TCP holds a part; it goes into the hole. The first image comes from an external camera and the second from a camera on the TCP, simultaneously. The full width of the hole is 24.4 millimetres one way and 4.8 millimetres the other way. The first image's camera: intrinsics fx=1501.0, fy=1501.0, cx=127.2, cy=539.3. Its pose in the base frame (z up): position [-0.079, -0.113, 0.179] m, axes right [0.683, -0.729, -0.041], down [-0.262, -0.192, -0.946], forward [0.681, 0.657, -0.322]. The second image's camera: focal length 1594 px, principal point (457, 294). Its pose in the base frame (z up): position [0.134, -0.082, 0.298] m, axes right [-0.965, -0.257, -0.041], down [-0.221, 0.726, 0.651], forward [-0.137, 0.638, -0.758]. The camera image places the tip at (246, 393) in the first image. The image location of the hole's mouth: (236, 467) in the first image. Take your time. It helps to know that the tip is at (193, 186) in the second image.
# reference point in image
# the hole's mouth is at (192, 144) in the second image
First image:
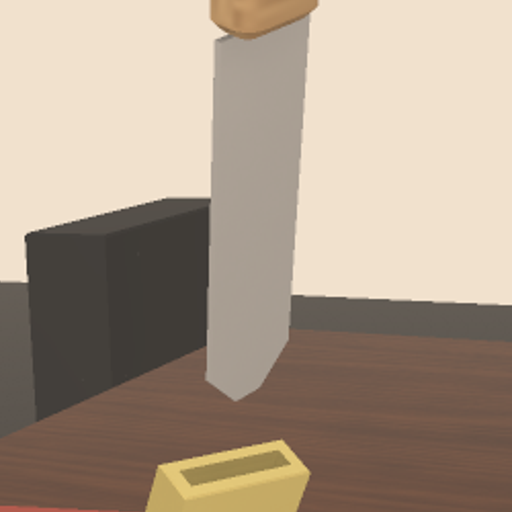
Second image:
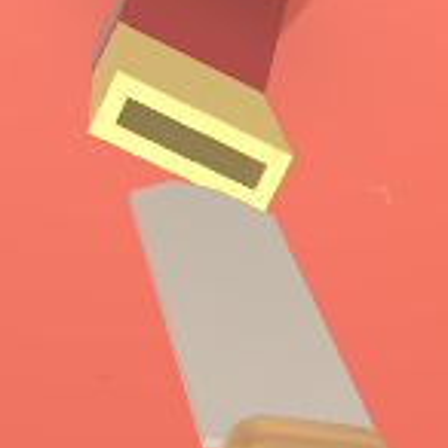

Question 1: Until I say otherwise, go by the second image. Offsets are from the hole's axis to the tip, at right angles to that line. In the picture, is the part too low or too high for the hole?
It's too low in the picture.
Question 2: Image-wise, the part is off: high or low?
Low
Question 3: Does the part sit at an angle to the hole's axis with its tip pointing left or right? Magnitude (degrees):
left, 5.8 degrees
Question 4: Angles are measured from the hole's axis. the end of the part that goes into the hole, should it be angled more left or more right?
right
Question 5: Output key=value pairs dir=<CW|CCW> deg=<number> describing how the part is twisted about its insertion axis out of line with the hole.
dir=CCW deg=13.3
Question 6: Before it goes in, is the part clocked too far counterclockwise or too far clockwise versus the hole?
counterclockwise
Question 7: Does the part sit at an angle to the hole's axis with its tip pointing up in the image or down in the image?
up
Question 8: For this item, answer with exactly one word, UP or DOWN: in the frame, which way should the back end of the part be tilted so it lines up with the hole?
UP
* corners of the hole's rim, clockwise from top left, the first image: (179, 470), (278, 449), (291, 464), (191, 486)
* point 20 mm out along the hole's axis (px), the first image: (261, 389)
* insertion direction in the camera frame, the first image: [-0.20, 0.72, 0.66]
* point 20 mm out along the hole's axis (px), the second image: (198, 171)
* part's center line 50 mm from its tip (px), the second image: (256, 348)
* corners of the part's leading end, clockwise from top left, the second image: (172, 180), (216, 187), (214, 192), (171, 184)
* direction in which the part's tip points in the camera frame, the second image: [-0.29, -0.45, 0.84]
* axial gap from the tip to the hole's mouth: 1.68 cm
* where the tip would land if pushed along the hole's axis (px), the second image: (189, 162)
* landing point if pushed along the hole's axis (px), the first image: (225, 459)
